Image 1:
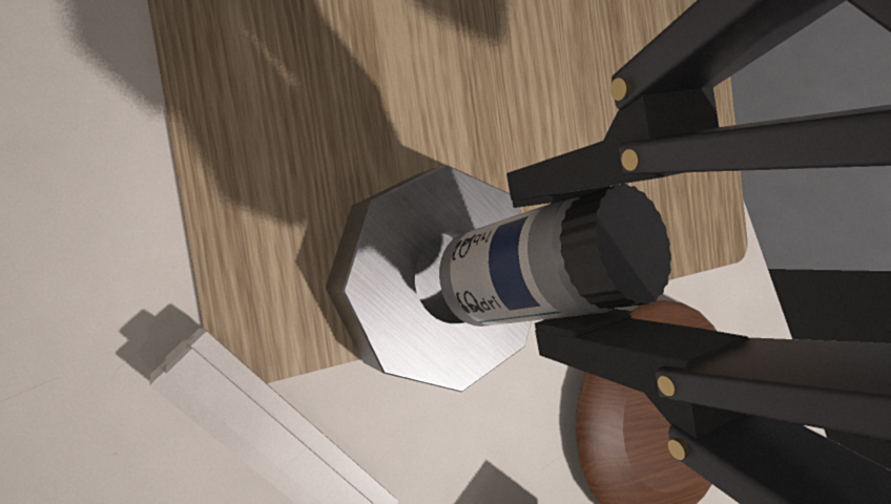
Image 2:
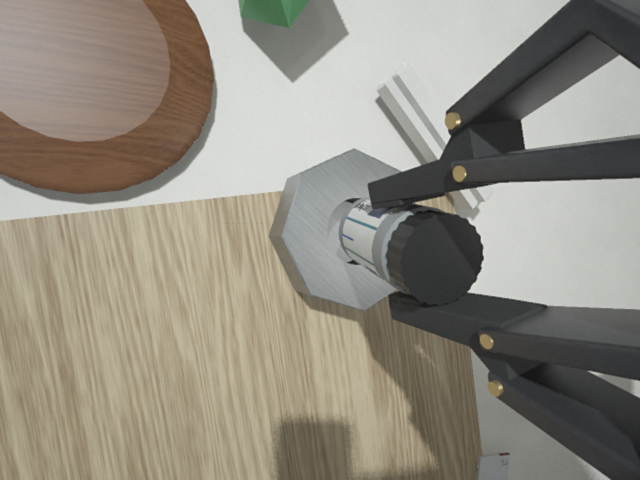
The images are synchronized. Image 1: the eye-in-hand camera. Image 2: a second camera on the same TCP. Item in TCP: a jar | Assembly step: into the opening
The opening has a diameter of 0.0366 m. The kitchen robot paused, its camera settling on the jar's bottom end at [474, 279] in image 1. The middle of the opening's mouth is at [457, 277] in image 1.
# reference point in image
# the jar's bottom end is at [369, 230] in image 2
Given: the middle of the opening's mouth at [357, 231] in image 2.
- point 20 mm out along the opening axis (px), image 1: [484, 279]
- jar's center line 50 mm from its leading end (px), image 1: [580, 255]
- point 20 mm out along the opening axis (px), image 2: [377, 230]
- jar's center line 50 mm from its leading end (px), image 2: [416, 249]
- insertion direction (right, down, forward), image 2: [-0.41, -0.01, 0.91]
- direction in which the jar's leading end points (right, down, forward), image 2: [-0.26, -0.18, 0.95]
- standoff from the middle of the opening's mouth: 13 mm
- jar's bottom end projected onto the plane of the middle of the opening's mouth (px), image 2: [357, 230]
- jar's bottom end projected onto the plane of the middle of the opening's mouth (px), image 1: [457, 278]
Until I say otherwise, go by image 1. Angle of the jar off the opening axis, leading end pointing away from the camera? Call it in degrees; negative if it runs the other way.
-8
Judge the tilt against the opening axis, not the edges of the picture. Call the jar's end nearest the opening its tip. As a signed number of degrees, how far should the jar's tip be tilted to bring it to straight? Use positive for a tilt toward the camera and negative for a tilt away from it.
-8°
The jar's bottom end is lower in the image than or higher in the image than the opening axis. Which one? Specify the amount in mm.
0 mm
